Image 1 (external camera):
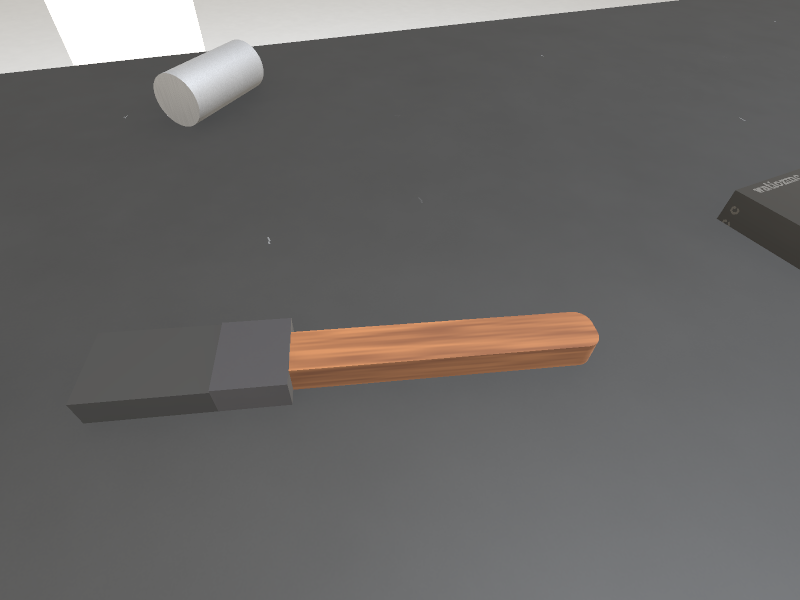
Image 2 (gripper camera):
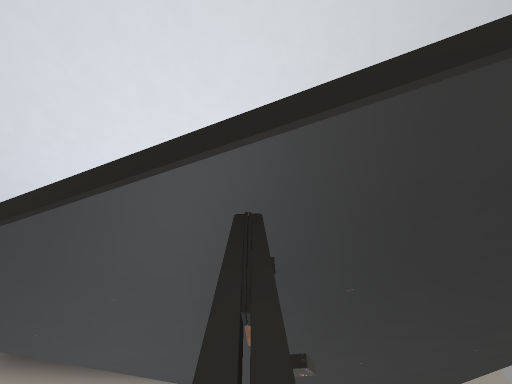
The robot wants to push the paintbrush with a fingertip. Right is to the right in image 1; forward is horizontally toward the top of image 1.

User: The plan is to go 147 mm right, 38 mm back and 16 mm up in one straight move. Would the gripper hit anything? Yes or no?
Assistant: Yes
